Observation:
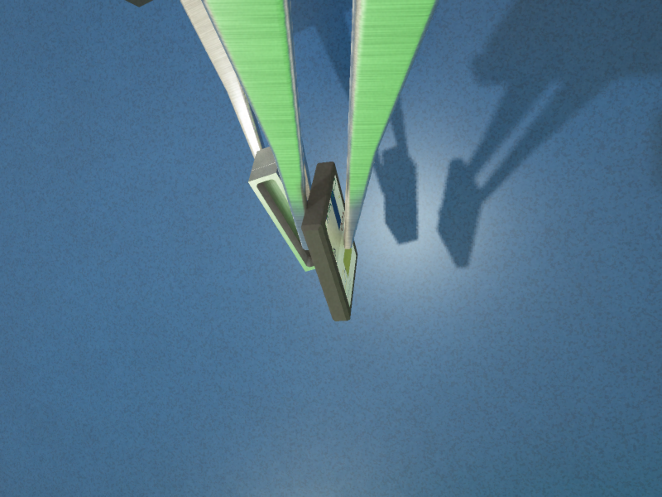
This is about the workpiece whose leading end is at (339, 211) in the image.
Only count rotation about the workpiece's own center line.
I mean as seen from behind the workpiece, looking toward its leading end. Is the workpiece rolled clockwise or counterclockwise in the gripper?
Counterclockwise
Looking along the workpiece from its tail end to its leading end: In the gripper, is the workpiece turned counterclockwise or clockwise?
Counterclockwise
